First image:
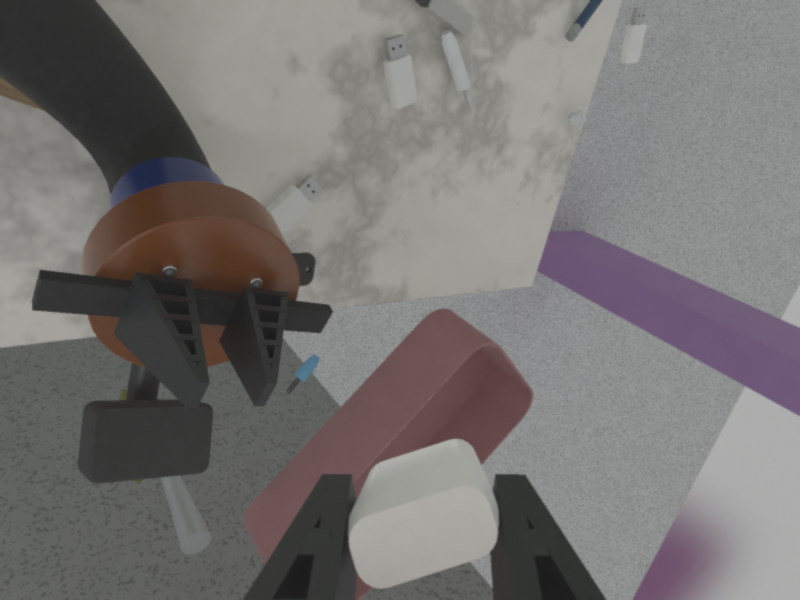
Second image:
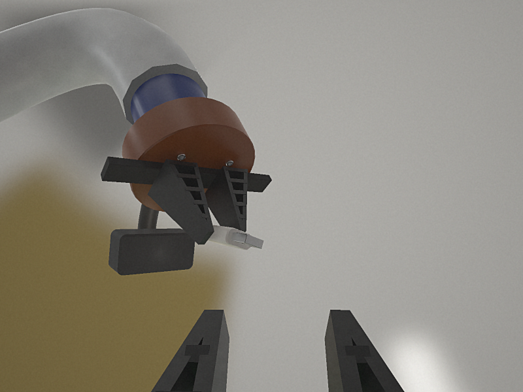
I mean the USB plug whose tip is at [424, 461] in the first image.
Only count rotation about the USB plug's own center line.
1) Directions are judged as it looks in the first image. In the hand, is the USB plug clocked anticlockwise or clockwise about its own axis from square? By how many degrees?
Anticlockwise, 18 degrees

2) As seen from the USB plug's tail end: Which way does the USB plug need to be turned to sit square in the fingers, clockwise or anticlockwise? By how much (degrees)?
Clockwise, 18 degrees

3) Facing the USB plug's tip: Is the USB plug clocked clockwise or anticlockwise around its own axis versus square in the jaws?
Clockwise
